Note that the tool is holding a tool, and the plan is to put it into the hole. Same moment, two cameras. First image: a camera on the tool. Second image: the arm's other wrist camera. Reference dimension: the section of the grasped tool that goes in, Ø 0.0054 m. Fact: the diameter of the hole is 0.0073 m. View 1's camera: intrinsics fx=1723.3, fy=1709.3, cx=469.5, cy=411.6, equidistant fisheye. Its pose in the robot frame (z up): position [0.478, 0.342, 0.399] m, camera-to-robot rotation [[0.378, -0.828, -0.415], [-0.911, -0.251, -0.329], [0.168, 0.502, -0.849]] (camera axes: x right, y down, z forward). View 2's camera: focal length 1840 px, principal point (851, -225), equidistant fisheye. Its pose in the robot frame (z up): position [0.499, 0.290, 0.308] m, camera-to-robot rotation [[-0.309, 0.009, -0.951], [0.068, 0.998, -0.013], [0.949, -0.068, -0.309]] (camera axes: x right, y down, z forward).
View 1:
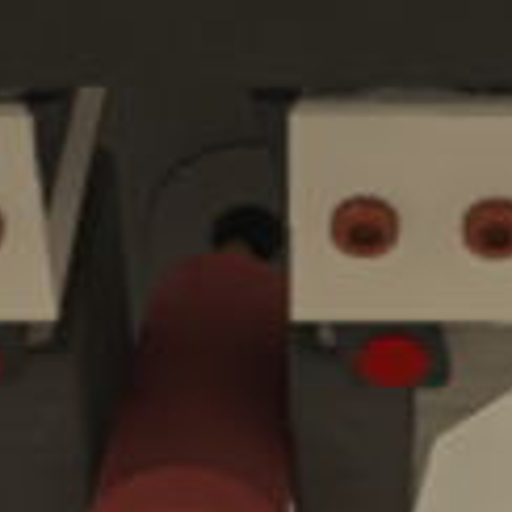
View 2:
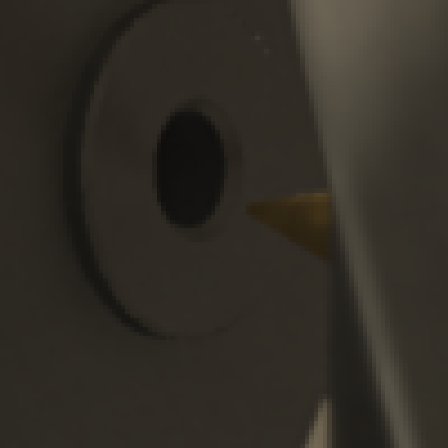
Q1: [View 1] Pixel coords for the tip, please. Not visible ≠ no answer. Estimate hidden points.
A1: (238, 242)
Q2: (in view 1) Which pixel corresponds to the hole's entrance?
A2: (247, 241)
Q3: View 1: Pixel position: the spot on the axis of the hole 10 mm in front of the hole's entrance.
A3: (253, 283)
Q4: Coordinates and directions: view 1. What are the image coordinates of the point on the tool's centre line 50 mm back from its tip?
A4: (197, 487)
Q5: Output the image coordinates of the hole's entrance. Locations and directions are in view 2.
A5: (200, 169)
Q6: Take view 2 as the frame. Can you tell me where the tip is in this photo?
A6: (250, 208)
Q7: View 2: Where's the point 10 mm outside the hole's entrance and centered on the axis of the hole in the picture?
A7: (332, 176)
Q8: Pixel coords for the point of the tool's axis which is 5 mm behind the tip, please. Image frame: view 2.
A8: (319, 223)
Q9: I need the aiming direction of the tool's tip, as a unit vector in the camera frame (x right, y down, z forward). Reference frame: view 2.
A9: [-0.95, -0.06, 0.32]
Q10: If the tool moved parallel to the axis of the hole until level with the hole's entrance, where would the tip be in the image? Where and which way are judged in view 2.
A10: (186, 204)
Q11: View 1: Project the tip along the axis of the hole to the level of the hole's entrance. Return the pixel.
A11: (236, 222)
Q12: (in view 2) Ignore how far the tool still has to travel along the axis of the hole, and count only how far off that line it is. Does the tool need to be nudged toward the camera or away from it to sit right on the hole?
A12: Away from it
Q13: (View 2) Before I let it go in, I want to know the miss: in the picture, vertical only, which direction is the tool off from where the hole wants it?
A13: Down
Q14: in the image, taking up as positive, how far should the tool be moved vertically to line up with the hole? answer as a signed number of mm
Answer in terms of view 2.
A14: +2.2 mm
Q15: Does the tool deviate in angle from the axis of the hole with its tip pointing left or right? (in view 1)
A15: Right
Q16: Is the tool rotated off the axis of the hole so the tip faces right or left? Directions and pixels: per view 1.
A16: Right
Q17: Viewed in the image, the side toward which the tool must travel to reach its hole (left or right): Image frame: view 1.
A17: Right
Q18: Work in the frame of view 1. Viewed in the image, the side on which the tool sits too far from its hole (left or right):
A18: Left
